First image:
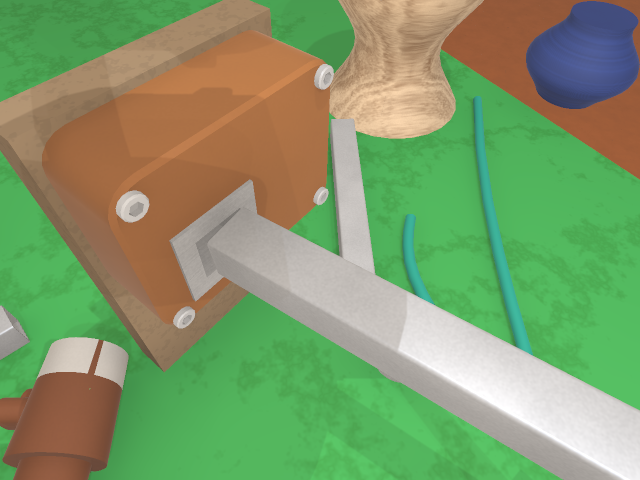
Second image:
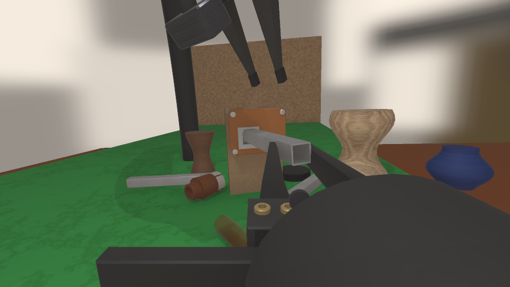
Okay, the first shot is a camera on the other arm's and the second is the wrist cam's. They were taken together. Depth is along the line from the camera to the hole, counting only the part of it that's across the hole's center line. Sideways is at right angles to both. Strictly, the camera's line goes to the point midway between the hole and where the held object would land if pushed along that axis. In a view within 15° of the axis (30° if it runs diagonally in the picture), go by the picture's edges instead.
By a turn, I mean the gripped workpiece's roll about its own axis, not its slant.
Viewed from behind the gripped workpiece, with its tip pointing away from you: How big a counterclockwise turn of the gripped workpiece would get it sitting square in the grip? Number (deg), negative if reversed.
-5

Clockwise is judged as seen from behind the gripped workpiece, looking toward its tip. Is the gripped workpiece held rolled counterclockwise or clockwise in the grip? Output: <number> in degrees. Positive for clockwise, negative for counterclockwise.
-5
